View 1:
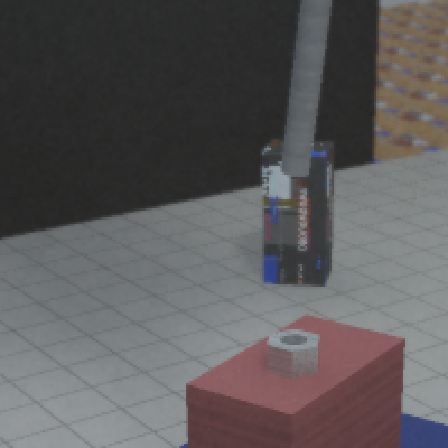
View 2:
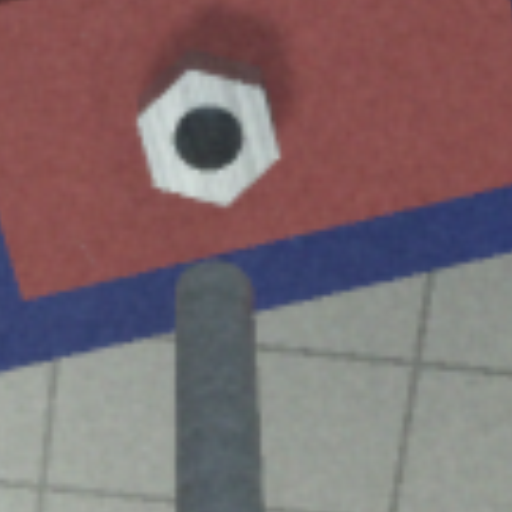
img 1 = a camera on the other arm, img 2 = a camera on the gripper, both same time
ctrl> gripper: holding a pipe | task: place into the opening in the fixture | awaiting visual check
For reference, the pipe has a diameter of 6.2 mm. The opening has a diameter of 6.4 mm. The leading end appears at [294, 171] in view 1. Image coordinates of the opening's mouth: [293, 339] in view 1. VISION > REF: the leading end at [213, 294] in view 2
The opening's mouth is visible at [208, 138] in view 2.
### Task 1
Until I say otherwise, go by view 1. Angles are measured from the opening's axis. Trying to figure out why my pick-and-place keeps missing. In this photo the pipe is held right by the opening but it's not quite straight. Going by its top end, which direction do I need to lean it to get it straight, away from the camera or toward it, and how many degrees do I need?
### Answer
Away from the camera, 7°

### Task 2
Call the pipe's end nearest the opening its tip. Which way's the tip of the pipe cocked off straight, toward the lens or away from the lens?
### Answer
Away

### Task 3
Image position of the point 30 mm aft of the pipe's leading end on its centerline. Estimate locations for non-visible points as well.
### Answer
[312, 35]

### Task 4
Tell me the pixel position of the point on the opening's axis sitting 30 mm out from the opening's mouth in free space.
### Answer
[294, 215]

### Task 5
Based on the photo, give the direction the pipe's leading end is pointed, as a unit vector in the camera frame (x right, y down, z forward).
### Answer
[-0.10, 0.83, 0.56]

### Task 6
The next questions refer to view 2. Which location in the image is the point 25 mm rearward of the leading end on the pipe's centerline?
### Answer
[218, 472]

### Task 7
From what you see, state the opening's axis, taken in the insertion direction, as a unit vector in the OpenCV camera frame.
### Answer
[0.02, -0.38, 0.92]

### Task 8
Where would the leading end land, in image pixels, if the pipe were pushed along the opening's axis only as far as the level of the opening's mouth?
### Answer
[208, 138]

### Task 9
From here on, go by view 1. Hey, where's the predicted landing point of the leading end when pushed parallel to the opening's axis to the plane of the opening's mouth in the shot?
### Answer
[293, 339]
